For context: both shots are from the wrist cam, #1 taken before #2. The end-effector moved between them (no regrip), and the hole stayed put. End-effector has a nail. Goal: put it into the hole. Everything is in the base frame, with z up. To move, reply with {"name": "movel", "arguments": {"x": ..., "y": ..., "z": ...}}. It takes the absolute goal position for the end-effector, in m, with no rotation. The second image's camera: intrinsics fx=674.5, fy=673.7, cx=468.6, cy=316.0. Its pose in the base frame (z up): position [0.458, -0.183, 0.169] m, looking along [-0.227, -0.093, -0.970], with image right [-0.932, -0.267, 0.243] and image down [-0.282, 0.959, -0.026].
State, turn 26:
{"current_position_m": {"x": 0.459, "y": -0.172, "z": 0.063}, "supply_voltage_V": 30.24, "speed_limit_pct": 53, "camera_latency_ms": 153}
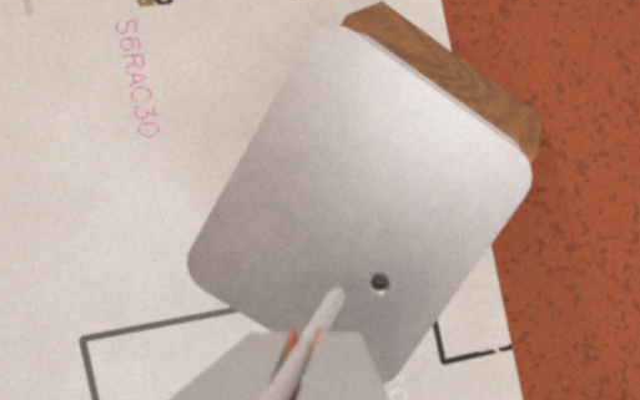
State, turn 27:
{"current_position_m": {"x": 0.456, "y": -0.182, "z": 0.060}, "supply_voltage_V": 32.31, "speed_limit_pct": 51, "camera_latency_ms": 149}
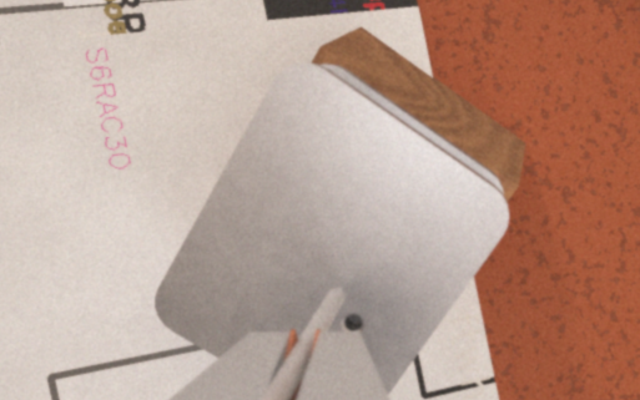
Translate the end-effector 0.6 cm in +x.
{"name": "movel", "arguments": {"x": 0.462, "y": -0.182, "z": 0.060}}
